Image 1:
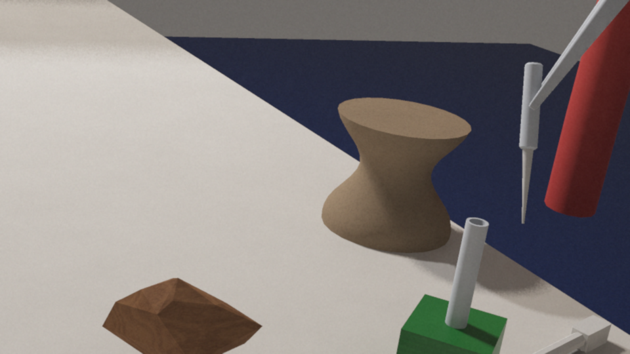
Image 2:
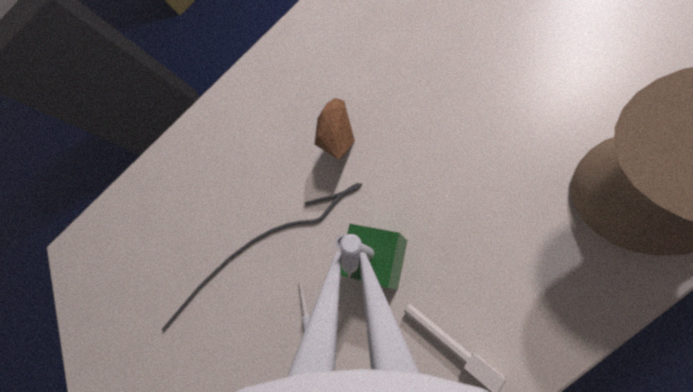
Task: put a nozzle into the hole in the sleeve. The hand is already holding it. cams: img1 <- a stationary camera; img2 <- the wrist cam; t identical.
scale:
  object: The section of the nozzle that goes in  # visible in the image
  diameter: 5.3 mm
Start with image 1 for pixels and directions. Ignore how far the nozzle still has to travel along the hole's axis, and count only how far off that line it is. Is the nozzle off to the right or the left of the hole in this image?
The right
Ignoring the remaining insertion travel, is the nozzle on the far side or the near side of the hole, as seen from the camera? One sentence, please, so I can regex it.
It is on the far side.
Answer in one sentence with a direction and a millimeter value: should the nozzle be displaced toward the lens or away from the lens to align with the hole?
It should be displaced 8.7 mm toward the lens.
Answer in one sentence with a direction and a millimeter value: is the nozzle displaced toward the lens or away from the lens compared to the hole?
It is displaced 8.7 mm away from the lens.
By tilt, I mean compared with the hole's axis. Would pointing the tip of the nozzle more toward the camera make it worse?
Yes
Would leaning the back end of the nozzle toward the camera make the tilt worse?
No
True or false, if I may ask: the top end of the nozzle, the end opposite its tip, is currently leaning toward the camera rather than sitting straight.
False
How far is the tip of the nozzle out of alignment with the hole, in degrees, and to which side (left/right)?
8 degrees, right
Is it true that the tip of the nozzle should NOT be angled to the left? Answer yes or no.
no
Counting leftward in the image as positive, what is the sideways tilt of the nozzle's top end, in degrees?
8°
